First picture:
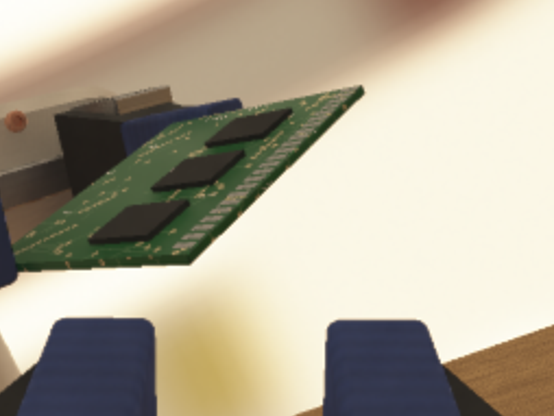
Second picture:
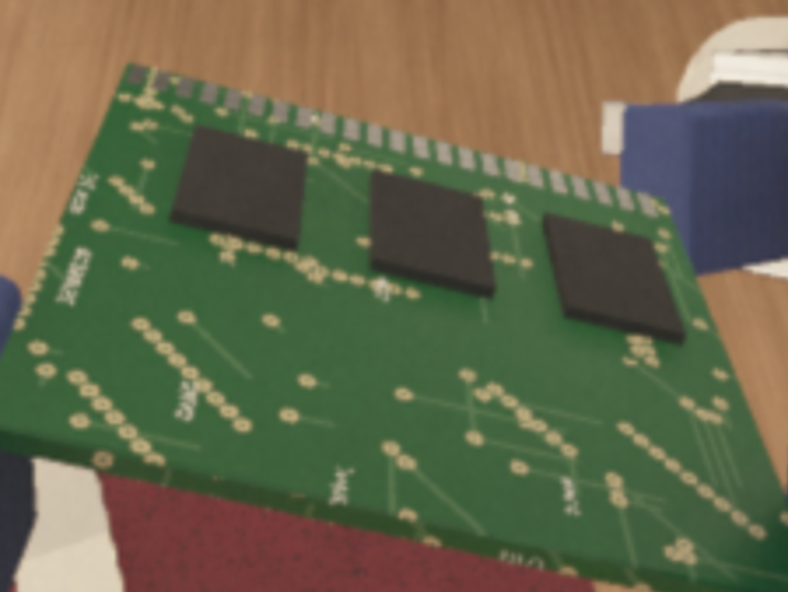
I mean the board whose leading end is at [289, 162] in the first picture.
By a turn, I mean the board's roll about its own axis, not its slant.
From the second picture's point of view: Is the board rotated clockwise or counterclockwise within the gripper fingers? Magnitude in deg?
16 deg clockwise

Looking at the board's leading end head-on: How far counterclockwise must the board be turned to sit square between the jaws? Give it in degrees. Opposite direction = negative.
-16
